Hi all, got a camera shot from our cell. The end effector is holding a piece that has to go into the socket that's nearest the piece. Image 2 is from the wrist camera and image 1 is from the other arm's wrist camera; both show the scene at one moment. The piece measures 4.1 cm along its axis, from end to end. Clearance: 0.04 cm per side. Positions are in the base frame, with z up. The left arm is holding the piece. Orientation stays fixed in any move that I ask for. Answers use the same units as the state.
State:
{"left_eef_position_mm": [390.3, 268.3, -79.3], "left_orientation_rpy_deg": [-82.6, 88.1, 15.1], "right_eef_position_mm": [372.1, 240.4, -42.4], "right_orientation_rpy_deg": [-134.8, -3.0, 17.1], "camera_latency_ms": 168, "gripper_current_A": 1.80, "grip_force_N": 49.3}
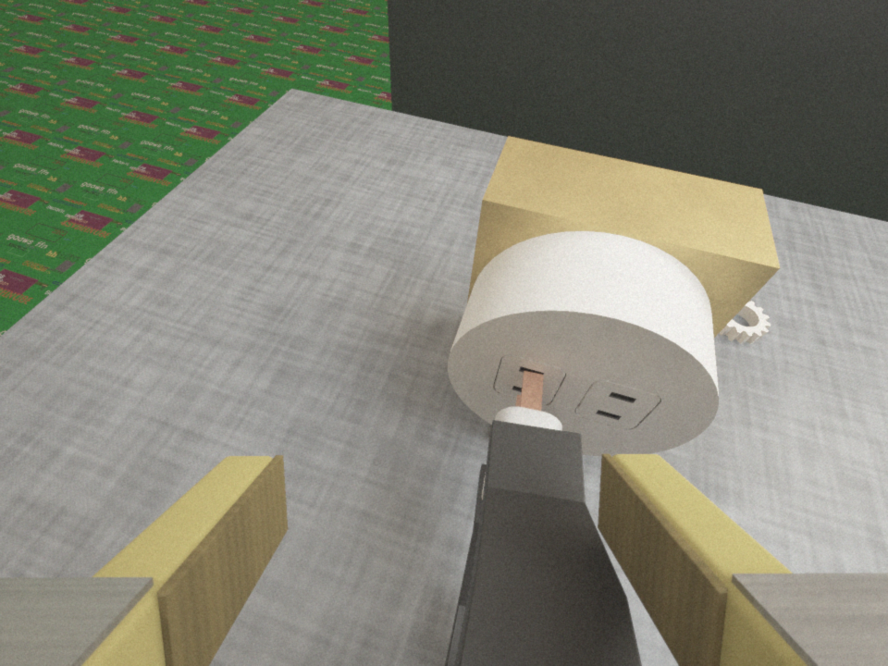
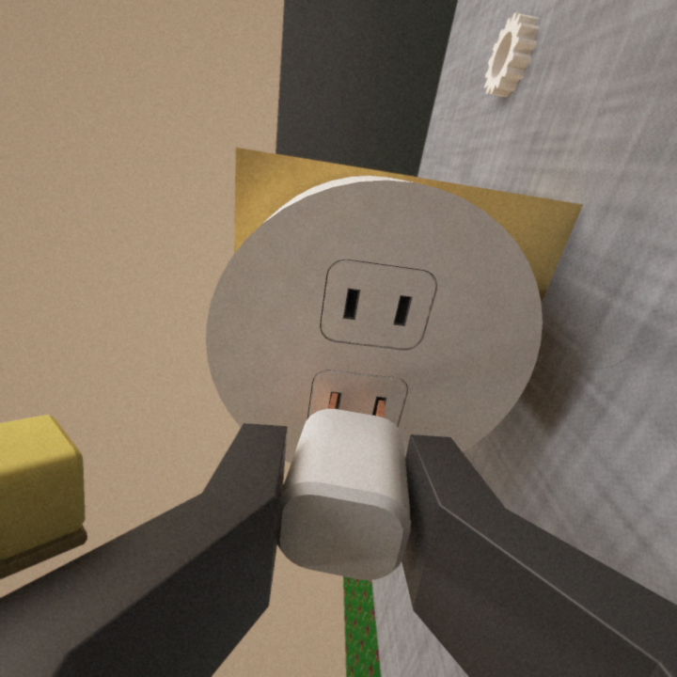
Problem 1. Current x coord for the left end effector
390.3
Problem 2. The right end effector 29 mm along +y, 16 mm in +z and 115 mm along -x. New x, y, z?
[257.1, 269.4, -26.4]
